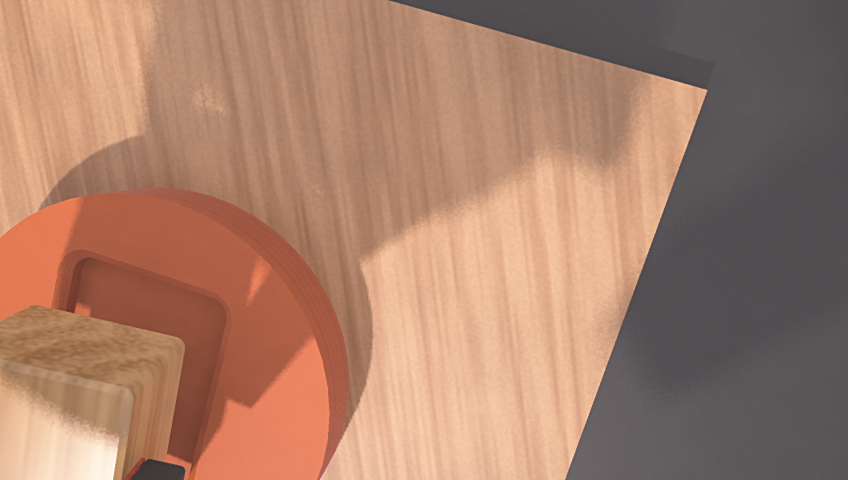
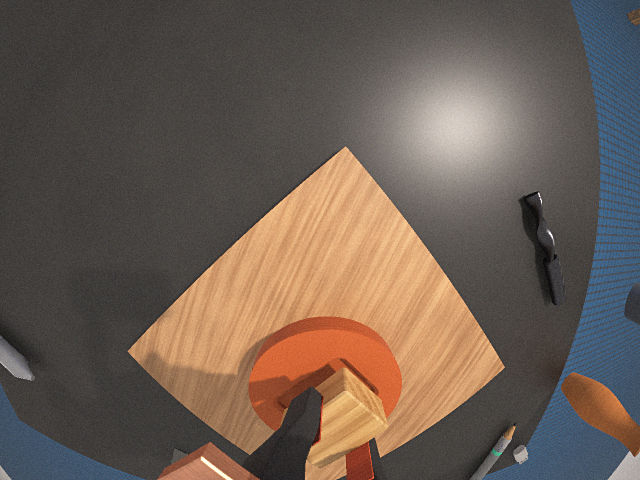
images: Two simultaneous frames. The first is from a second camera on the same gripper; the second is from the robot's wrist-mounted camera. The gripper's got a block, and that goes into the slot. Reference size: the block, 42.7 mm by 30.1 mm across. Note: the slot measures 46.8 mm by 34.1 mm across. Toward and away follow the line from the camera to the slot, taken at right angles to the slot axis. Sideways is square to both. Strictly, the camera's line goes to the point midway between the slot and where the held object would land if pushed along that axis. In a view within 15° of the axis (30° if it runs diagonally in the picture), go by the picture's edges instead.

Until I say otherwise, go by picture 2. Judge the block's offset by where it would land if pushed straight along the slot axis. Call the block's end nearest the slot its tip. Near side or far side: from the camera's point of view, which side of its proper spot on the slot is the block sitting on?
Near side
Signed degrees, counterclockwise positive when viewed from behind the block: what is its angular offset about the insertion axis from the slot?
+2
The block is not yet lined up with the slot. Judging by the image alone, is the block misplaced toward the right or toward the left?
Toward the right
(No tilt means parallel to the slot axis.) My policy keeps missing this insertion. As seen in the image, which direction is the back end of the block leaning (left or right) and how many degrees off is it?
Left, 4 degrees
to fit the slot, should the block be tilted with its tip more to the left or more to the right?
left
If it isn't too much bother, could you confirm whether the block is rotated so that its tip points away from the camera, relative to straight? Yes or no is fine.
Yes
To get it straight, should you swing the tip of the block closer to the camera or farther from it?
closer
